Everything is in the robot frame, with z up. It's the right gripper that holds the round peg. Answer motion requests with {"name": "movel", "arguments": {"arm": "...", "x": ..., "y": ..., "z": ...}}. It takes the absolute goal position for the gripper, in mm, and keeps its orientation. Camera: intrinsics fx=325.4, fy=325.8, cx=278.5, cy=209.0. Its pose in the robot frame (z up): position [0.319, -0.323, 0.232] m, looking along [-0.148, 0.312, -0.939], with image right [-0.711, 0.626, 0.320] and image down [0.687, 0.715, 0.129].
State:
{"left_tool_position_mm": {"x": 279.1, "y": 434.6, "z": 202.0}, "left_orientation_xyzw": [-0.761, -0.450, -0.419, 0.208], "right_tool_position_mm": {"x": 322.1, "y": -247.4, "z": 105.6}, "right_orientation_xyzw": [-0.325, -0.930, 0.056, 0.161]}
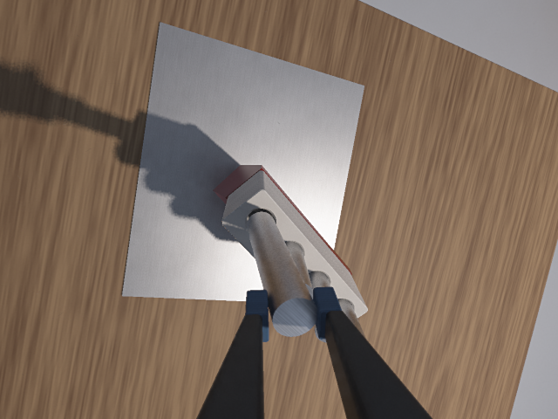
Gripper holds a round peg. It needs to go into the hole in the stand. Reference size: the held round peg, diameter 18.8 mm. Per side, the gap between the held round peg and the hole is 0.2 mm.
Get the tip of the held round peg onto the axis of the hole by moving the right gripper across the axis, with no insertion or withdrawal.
{"name": "movel", "arguments": {"arm": "right", "x": 323.0, "y": -246.3, "z": 105.3}}
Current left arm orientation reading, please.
[-0.761, -0.450, -0.419, 0.208]
